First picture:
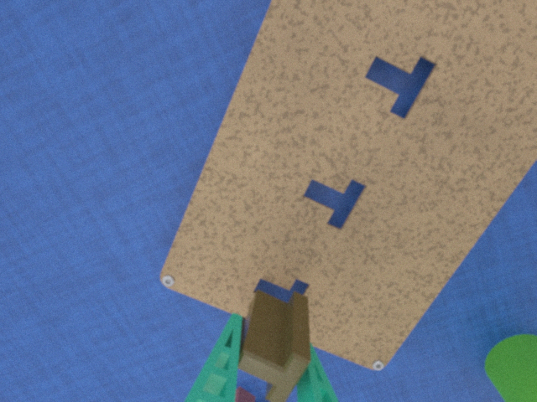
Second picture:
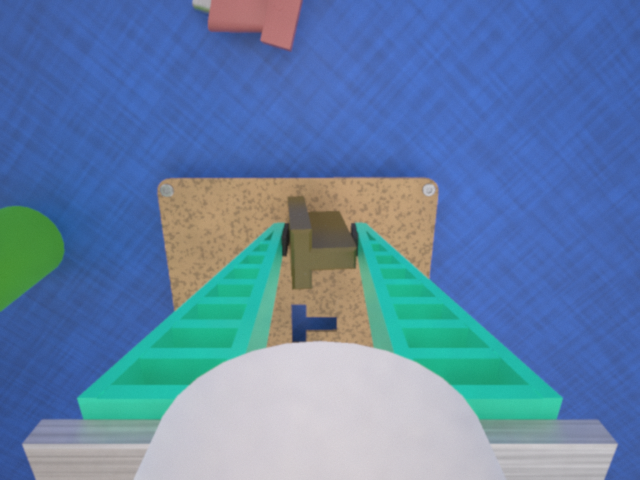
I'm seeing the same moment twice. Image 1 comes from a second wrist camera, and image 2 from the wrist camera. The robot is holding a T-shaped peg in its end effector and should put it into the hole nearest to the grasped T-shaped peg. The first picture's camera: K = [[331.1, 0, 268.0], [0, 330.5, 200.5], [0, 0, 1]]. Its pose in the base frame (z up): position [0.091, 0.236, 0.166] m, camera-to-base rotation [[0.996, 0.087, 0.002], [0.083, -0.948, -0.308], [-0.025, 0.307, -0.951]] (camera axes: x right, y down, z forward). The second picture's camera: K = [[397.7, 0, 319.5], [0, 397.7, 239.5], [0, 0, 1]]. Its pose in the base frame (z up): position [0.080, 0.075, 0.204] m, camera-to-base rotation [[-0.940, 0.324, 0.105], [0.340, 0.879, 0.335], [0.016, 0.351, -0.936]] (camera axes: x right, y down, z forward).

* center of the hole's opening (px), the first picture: (278, 294)
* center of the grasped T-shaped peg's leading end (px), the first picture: (275, 304)
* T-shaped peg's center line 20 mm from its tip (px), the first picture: (272, 328)
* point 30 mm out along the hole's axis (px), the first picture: (278, 332)
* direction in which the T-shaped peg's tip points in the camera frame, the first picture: [0.09, -0.25, 0.96]
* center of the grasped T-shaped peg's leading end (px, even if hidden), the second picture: (313, 219)
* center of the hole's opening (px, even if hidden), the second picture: (313, 222)
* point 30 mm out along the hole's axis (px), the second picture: (314, 244)
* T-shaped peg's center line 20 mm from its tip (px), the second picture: (317, 234)
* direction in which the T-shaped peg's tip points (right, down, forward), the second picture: [-0.10, -0.37, 0.92]
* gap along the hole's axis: 5.3 mm
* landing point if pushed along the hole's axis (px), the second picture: (313, 216)
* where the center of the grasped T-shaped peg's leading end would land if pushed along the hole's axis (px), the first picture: (275, 299)
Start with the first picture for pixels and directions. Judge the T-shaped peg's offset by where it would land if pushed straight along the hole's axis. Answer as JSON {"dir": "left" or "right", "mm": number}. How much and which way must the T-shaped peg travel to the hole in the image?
{"dir": "right", "mm": 1.3}
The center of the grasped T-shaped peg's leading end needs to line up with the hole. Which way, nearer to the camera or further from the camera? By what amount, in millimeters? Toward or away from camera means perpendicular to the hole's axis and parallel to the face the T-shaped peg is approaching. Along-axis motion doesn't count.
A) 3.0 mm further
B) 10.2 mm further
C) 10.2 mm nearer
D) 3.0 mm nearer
D
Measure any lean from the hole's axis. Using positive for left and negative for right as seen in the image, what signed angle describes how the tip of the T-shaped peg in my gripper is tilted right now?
-4°
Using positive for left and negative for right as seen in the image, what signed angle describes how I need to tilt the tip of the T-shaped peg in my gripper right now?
4°
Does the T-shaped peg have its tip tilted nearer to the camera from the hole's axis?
no
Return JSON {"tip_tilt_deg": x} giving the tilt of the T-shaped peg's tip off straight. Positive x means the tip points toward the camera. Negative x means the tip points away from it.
{"tip_tilt_deg": -3}
